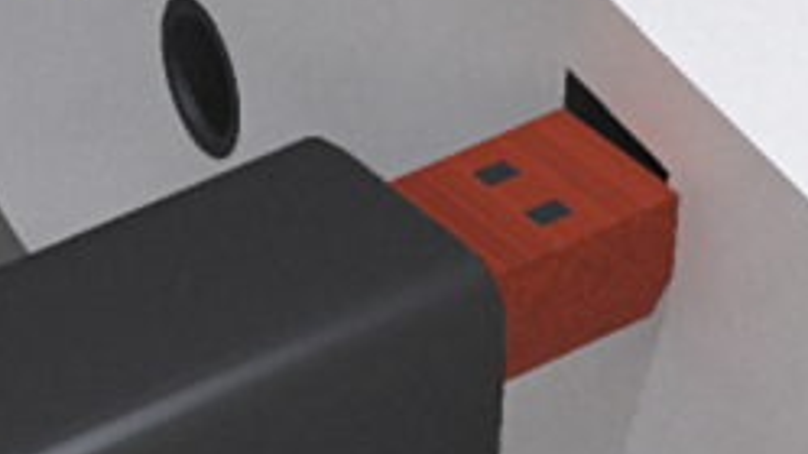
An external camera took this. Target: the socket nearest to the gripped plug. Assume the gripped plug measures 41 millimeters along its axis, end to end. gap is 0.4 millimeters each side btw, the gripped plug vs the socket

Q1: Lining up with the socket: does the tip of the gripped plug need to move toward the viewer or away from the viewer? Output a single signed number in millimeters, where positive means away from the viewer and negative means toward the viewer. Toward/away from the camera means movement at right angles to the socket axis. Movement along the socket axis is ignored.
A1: +1.6
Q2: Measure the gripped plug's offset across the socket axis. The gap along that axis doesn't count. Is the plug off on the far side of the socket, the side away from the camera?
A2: No
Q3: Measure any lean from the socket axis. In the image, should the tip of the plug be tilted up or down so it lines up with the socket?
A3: down
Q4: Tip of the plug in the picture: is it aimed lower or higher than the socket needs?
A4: higher
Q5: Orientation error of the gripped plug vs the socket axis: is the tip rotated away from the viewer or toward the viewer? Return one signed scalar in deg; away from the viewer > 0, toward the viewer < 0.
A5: +6.5
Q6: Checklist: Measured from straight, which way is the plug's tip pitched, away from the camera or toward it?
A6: The tip is pitched 6.5° away from the camera.
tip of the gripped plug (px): [619, 216]
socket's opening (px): [610, 191]
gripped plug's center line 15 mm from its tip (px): [347, 337]
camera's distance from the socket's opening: 22.9 cm
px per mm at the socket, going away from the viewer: 10.3
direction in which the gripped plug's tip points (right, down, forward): [0.81, -0.35, 0.47]
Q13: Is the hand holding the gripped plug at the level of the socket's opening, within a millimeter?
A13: yes
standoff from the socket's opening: 0.7 mm
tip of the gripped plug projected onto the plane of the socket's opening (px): [633, 211]
